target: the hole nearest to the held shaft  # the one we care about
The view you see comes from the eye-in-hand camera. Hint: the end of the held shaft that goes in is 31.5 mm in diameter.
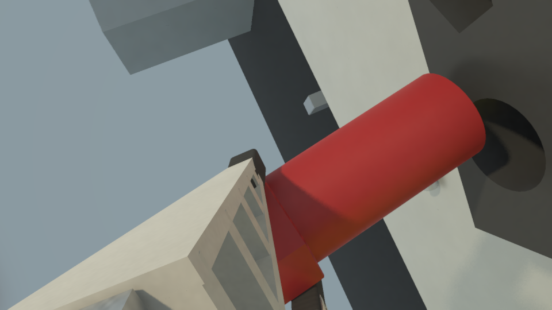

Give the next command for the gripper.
Tilt the held shaft's rear end 8.2° up in the image and 5.2° closer to the camera, pivoting on its tip. Move the held shaft 1.6 cm down in the image and 0.4 cm closer to the camera. Then guide it straight in.
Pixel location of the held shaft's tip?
[447, 114]
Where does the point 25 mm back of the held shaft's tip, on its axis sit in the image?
[387, 154]
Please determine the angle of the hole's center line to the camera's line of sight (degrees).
52.8
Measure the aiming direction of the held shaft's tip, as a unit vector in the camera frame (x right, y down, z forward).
[0.84, -0.54, 0.12]
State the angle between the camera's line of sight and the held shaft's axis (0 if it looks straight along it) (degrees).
61.3
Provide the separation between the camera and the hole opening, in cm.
14.8 cm
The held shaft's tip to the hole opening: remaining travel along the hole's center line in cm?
0.8 cm
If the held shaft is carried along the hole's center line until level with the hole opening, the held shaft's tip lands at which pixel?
[467, 105]
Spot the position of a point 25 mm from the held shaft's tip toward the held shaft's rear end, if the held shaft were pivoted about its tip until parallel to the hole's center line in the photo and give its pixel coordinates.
[383, 143]
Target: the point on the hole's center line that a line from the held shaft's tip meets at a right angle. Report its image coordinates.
[478, 155]
